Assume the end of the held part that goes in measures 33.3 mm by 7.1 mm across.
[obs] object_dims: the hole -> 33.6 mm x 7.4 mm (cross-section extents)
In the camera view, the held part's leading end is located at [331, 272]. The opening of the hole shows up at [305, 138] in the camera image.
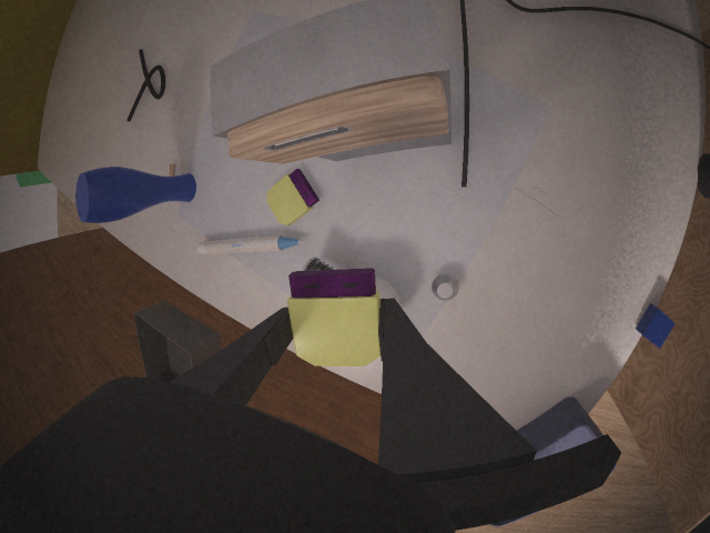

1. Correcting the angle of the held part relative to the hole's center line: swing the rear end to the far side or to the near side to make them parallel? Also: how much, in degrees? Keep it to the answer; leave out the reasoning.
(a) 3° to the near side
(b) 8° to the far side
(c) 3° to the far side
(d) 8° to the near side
a
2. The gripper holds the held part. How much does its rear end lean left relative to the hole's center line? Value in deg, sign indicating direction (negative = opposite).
3
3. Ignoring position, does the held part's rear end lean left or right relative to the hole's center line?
left
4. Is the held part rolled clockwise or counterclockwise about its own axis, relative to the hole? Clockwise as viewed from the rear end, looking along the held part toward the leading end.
clockwise
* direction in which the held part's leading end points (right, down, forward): [-0.07, -0.97, -0.25]
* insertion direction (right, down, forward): [-0.13, -0.97, -0.21]
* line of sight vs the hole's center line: 75°
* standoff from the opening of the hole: 51.5 mm
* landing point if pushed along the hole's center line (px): [312, 137]
